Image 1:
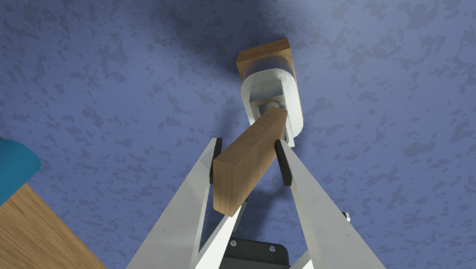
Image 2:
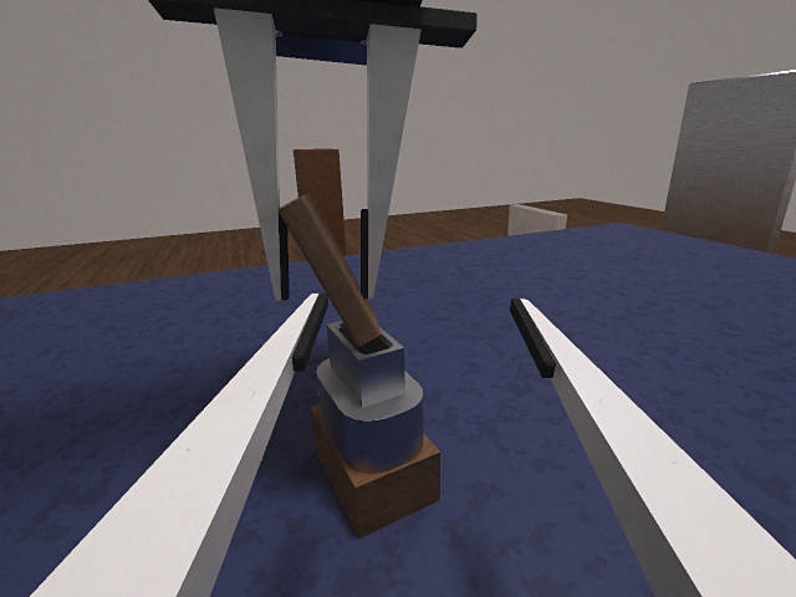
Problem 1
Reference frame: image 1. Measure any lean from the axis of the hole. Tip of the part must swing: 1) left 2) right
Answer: 1
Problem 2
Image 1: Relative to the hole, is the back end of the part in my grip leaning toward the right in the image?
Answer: No
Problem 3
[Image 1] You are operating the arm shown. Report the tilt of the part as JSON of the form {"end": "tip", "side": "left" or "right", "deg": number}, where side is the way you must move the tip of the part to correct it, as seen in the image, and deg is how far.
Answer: {"end": "tip", "side": "left", "deg": 23}
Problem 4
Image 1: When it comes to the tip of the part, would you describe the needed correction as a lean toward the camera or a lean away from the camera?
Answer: Toward
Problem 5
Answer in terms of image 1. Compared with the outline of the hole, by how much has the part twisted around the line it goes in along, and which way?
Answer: Clockwise, 19°.
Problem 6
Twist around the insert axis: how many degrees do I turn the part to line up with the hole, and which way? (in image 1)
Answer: 19°, counterclockwise
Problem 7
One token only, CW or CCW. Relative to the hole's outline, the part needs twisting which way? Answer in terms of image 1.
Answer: CCW
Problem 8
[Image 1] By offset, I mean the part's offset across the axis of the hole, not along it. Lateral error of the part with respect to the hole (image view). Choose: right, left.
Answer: Right
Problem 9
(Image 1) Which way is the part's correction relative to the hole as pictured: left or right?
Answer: Left
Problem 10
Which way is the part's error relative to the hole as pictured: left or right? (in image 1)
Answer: Right
